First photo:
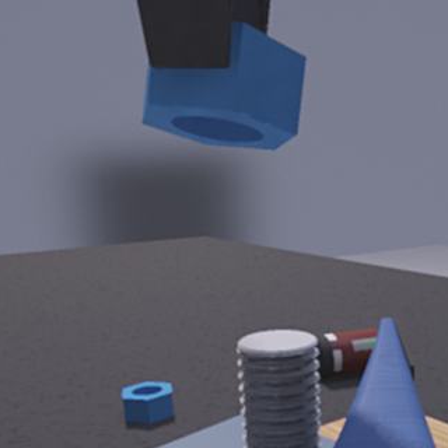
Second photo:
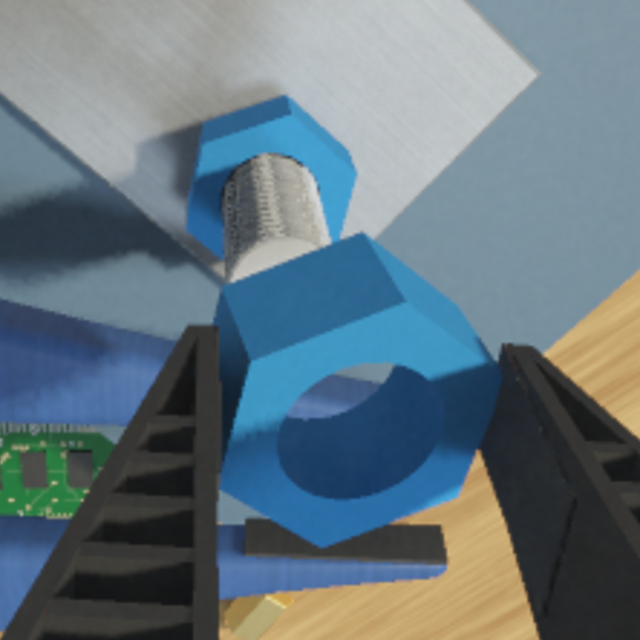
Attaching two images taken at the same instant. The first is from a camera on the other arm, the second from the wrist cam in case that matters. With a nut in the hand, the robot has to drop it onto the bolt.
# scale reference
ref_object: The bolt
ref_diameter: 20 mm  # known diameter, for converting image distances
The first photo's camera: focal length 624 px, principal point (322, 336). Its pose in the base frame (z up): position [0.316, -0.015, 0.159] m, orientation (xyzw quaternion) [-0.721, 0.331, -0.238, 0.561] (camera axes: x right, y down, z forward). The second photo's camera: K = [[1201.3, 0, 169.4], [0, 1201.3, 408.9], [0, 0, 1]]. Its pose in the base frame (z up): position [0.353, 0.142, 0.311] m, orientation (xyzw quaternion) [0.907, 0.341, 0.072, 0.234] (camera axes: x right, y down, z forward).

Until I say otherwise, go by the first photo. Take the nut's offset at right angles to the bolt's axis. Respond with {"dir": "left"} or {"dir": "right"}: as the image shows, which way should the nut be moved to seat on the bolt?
{"dir": "right"}

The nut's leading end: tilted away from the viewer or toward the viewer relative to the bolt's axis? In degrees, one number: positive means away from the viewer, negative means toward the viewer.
-10

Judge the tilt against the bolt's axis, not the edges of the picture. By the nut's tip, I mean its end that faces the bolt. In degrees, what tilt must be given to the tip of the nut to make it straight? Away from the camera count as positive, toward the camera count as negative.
+10°

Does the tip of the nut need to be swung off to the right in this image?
Yes.

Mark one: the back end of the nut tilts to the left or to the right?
right

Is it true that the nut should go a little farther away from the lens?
No

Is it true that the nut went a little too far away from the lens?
Yes

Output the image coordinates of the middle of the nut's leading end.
(217, 130)

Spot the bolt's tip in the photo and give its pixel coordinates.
(277, 339)

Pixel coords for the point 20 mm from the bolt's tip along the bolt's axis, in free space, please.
(273, 257)

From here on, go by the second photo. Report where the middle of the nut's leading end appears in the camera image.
(323, 355)

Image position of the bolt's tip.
(282, 291)

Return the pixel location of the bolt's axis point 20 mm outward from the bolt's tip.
(289, 341)

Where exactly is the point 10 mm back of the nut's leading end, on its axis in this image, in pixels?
(344, 399)

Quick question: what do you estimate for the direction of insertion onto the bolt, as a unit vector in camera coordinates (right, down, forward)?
[0.03, -0.47, 0.88]

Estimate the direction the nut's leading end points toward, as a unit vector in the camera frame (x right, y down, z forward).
[-0.17, -0.59, 0.79]

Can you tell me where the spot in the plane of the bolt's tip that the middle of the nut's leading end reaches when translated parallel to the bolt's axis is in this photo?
(298, 228)

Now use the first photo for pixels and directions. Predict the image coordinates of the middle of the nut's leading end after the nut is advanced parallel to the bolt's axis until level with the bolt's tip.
(232, 338)

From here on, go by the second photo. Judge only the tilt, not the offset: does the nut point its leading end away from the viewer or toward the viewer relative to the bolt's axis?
Toward

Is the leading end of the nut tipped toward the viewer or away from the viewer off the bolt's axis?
Toward

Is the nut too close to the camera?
Yes.

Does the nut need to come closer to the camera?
No.
